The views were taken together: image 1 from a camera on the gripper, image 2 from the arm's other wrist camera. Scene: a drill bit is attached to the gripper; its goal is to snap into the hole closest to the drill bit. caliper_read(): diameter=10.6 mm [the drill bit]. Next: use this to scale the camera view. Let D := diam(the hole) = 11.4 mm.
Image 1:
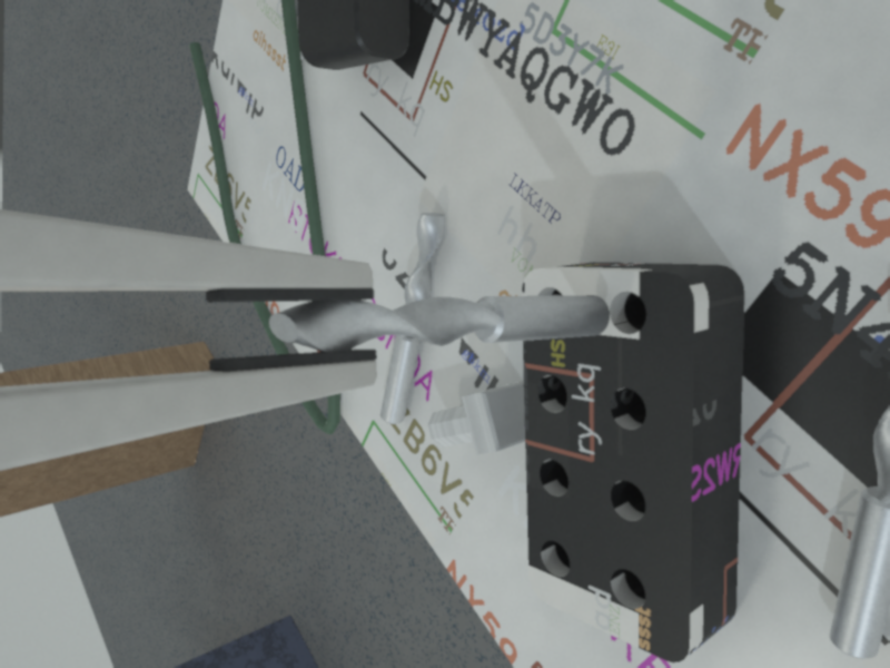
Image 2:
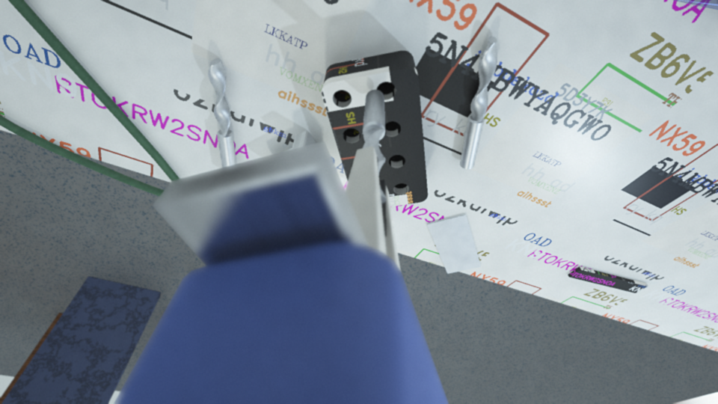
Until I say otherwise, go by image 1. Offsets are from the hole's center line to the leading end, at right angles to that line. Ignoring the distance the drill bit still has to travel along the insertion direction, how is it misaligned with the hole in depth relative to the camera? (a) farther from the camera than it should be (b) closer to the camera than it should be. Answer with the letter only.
a
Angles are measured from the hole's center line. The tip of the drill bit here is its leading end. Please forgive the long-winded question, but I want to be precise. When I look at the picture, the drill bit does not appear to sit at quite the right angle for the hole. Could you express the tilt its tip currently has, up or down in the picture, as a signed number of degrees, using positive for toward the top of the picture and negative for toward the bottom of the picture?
-6°
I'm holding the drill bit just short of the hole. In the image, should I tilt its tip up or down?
Up
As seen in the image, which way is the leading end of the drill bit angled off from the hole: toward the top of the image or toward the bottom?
bottom
